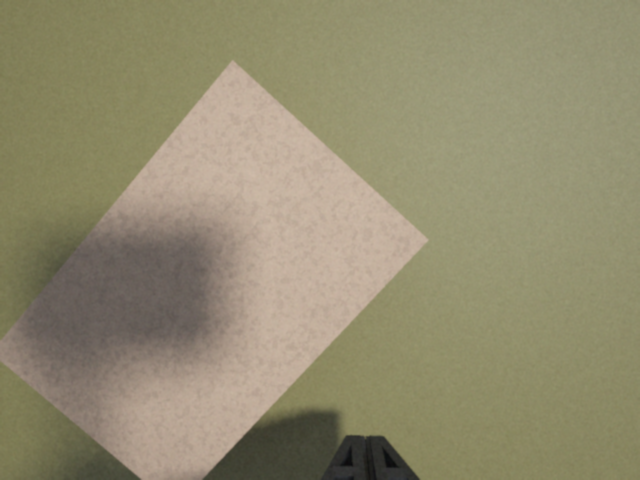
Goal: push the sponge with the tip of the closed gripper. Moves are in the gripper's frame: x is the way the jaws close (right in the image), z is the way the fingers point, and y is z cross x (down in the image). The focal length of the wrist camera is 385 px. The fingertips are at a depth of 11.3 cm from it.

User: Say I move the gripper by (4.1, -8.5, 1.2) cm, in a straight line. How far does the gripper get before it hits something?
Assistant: All the way

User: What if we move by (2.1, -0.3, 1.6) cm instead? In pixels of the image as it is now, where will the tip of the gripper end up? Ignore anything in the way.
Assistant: (423, 410)

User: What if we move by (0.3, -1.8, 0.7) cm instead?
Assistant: (372, 387)

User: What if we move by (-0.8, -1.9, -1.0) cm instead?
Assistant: (337, 421)

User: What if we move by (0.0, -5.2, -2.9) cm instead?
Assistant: (384, 345)
